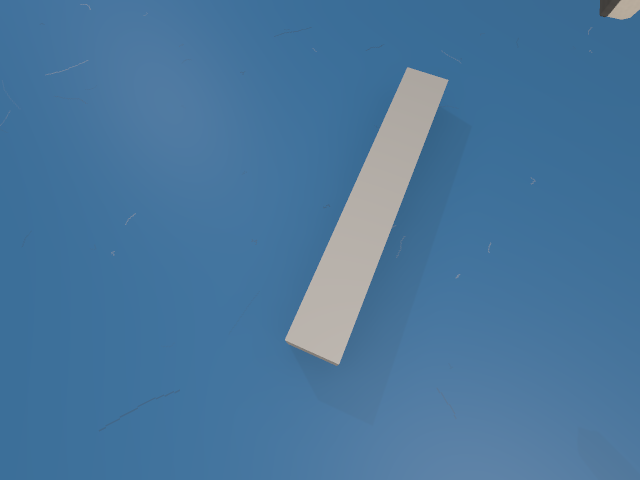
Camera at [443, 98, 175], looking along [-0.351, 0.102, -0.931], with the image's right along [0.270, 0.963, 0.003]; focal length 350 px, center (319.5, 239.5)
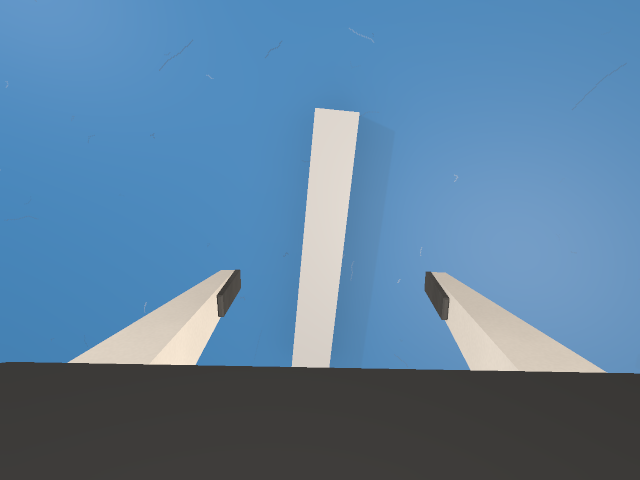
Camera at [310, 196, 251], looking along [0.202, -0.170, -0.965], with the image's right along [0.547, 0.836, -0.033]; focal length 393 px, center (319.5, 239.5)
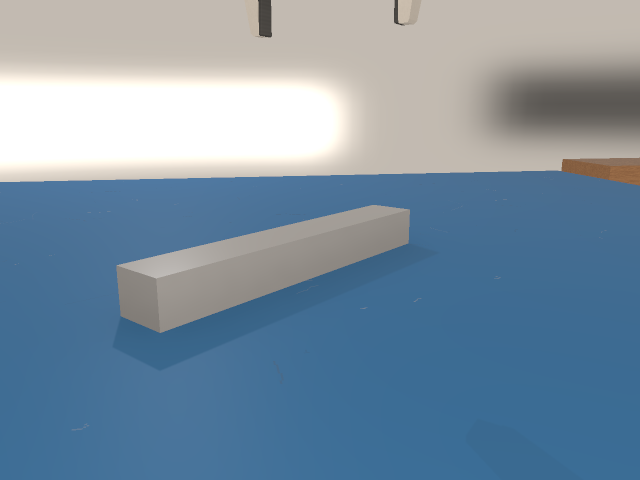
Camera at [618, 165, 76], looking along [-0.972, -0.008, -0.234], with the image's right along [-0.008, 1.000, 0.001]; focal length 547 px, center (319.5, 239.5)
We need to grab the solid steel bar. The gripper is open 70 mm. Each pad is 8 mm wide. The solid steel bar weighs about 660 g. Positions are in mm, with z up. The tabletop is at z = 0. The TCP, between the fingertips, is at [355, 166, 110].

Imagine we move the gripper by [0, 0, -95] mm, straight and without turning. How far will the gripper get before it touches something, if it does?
All the way

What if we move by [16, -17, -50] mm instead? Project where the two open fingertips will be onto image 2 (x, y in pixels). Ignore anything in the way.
[254, 283] and [389, 285]

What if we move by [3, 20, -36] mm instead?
[297, 234] and [449, 235]

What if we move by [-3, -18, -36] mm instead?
[224, 264] and [370, 266]

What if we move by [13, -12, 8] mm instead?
[230, 330] and [417, 333]

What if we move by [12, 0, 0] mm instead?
[259, 303] and [440, 306]

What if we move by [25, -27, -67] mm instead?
[255, 294] and [378, 296]
